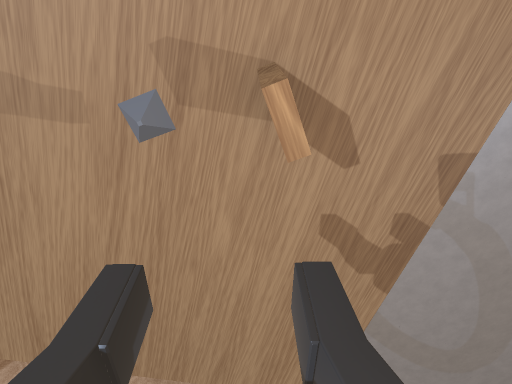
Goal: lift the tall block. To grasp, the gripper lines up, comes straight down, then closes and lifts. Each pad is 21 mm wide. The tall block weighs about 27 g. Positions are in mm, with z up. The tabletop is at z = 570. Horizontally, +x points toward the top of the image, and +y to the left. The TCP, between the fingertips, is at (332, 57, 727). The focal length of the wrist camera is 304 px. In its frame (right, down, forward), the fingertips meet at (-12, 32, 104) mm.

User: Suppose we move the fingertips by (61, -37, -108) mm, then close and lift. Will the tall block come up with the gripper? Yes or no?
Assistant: Yes
